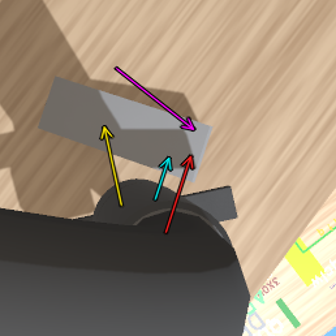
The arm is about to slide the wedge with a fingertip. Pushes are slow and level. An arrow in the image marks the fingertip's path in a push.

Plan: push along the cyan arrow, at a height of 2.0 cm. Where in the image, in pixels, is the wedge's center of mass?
[141, 134]

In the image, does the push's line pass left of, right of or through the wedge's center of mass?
Right of it

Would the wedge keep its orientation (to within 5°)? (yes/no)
no
